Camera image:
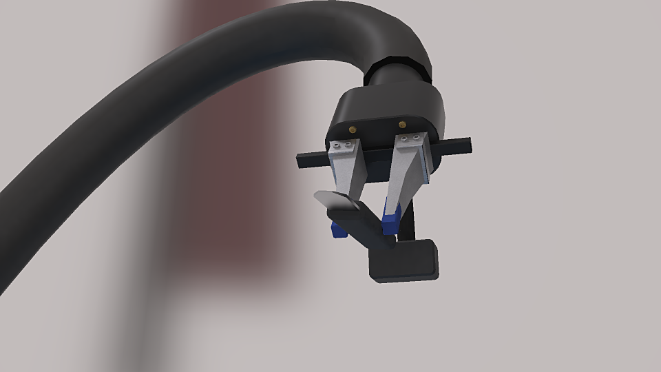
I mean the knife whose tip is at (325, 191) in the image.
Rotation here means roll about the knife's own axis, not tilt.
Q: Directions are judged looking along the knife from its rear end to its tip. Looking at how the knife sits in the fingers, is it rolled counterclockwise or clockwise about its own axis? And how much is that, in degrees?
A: 5.9 deg counterclockwise
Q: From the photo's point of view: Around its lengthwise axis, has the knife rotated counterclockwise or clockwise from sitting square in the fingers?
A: Clockwise
